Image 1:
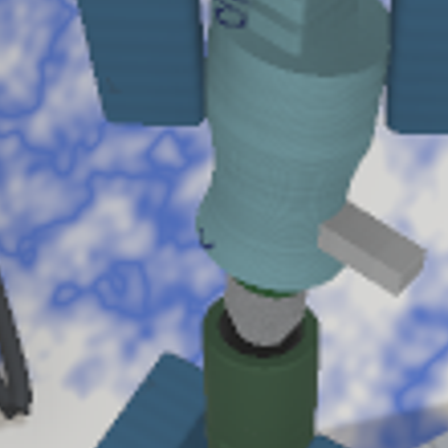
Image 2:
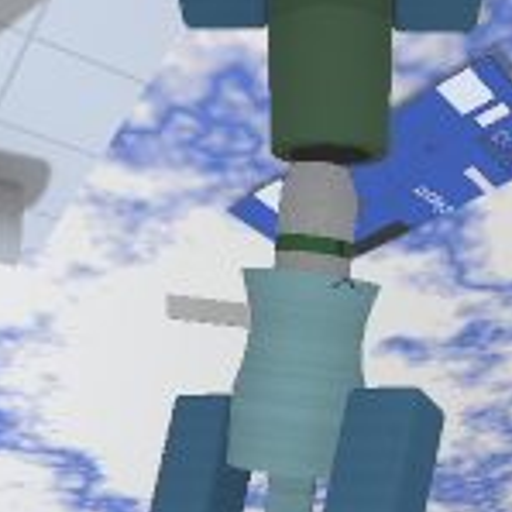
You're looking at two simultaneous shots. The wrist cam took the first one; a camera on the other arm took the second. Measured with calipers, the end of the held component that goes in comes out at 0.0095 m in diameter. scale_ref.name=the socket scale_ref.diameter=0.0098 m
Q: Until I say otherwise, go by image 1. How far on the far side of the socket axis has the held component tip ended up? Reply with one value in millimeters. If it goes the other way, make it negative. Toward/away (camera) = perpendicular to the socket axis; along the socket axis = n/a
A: -1.7
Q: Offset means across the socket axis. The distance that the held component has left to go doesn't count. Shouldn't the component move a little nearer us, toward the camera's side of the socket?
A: No
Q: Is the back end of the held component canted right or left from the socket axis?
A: Right
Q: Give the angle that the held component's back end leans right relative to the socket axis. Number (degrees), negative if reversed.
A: 6
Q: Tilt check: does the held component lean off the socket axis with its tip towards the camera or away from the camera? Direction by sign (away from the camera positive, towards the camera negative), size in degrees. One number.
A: 1
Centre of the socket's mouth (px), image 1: [261, 326]
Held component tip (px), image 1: [261, 326]
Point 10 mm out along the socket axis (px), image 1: [261, 253]
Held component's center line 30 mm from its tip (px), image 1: [294, 77]
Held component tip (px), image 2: [321, 166]
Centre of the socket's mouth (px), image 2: [329, 155]
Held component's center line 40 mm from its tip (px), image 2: [290, 500]
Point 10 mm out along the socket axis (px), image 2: [329, 244]
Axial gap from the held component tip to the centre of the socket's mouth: 1.5 mm
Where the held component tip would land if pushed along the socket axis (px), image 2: [321, 152]
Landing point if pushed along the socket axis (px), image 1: [261, 336]
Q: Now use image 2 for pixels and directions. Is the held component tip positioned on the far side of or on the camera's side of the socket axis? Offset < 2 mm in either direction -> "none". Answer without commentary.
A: none
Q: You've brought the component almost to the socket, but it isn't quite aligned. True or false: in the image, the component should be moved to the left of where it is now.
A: False
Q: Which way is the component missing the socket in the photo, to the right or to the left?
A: It's missing it to the left.
